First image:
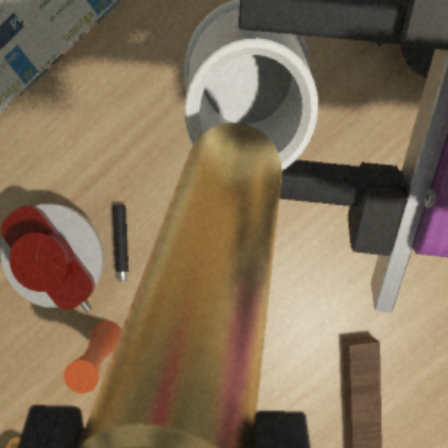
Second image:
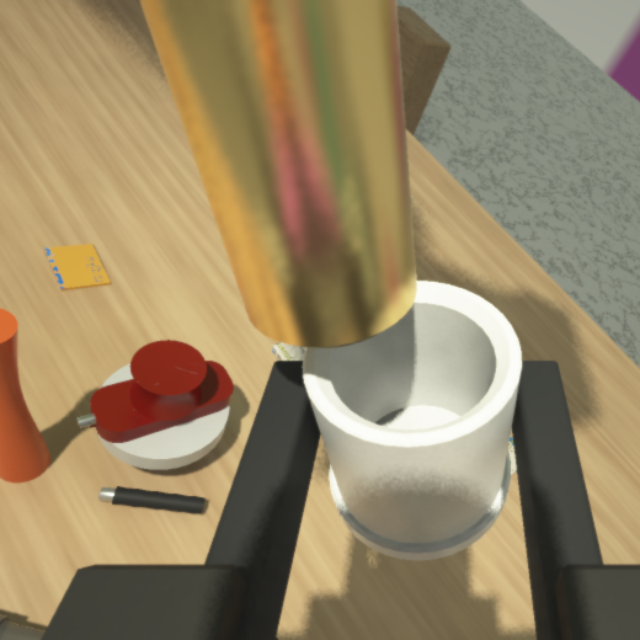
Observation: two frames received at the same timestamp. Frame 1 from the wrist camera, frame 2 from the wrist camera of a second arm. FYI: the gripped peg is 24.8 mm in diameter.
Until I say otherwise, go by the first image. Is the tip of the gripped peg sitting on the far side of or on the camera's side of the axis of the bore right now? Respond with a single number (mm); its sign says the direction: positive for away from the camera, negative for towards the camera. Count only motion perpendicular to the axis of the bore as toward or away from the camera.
10.6
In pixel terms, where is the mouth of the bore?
[251, 114]
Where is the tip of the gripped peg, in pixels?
[234, 169]
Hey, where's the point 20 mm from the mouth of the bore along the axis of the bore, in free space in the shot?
[254, 144]
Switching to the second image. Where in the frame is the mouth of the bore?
[412, 350]
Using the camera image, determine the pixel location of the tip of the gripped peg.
[335, 302]
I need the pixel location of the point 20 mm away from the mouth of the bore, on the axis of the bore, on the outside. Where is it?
[405, 245]
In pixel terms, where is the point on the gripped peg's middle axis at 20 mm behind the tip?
[309, 172]
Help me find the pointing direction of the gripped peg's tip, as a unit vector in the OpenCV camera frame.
[0.02, 0.75, 0.67]
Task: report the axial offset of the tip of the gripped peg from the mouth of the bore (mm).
7.0
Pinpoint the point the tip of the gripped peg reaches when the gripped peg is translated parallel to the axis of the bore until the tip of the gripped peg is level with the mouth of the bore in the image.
[342, 335]
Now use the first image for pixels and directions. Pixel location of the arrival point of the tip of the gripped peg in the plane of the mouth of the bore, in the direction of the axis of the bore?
[233, 159]
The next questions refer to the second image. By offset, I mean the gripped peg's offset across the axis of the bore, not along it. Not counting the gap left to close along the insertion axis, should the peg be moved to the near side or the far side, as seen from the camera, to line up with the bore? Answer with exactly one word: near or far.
near
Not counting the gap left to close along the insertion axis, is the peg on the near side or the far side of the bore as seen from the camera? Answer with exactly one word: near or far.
far
